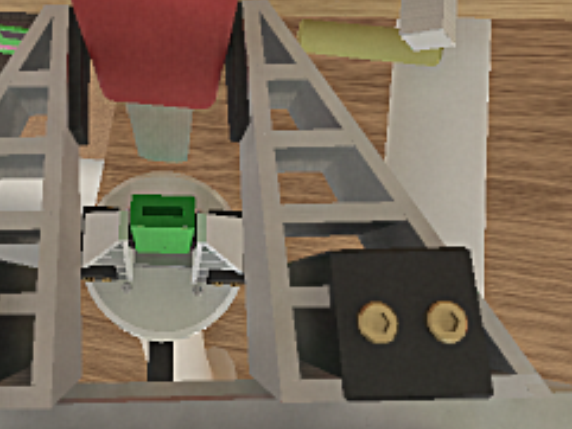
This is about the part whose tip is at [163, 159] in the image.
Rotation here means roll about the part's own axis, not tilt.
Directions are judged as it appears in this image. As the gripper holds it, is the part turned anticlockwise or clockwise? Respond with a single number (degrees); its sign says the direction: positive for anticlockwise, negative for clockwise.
-7
